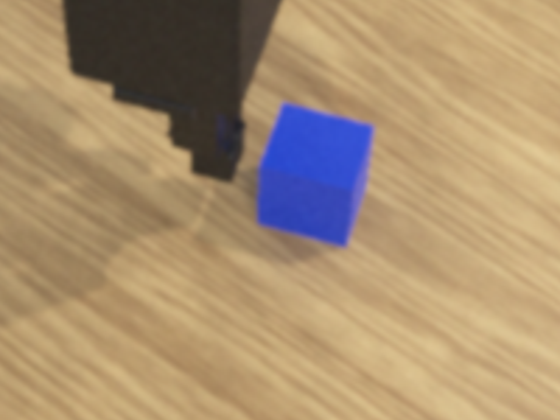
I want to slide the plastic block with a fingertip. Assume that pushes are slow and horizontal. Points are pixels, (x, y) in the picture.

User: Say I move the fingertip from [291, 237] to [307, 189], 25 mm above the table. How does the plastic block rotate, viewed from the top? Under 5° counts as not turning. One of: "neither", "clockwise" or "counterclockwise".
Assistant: neither
